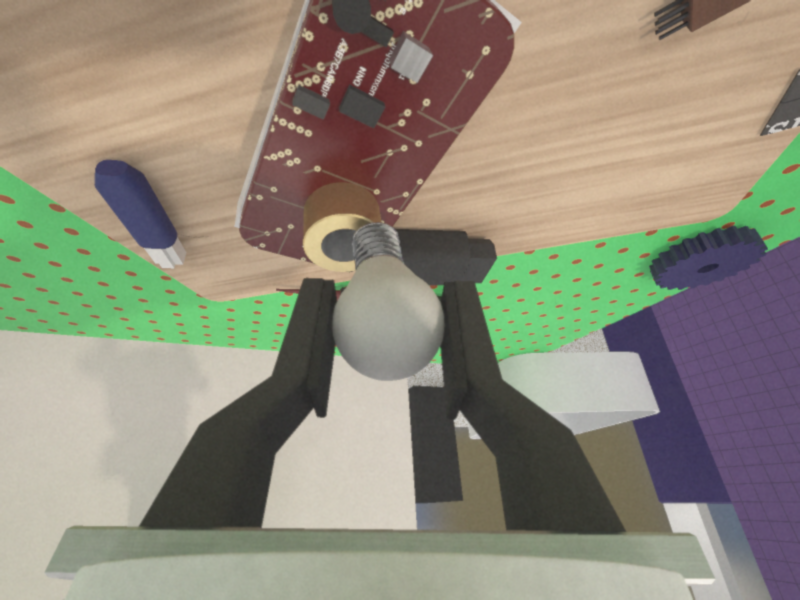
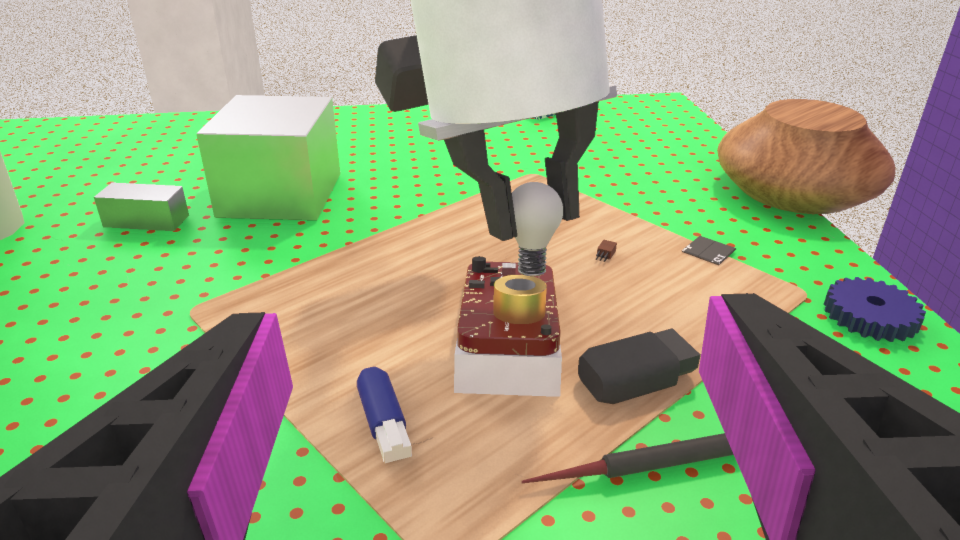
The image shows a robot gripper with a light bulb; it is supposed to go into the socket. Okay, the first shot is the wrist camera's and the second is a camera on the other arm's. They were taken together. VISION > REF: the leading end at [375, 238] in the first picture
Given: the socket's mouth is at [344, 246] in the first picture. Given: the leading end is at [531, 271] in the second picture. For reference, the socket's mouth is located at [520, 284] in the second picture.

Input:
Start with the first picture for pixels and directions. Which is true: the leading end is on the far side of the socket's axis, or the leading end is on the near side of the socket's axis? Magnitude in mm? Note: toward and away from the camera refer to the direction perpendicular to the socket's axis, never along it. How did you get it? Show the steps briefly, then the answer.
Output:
The first picture: leading end at [375, 238], socket at [344, 246]
The second picture: leading end at [531, 271], socket at [520, 284]
Let g be the gap along the axis, d the offset away from the first picture's camera, and s the offset to the right in the first picture
s ≈ 9.4 mm
In the first picture it looks -1.6 mm out along the axis: 0.71 g + 0.7 d - 0.04 s = -1.6
In the second picture it looks 6.5 mm out along the axis: 0.92 g - 0.33 d + 0.21 s = 6.5
Solving: g = 3.1 mm, d = -4.9 mm
=> Near side, 4.9 mm
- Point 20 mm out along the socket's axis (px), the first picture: [348, 297]
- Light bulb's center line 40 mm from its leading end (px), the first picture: [393, 357]
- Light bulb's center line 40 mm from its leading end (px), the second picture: [534, 192]
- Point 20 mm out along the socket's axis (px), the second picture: [521, 245]
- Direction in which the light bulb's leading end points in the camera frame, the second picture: [-0.01, 0.93, 0.36]
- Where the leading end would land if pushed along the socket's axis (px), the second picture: [531, 277]
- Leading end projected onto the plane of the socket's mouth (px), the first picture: [373, 231]
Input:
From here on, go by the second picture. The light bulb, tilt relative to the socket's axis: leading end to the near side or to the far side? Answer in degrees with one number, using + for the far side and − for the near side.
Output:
-1
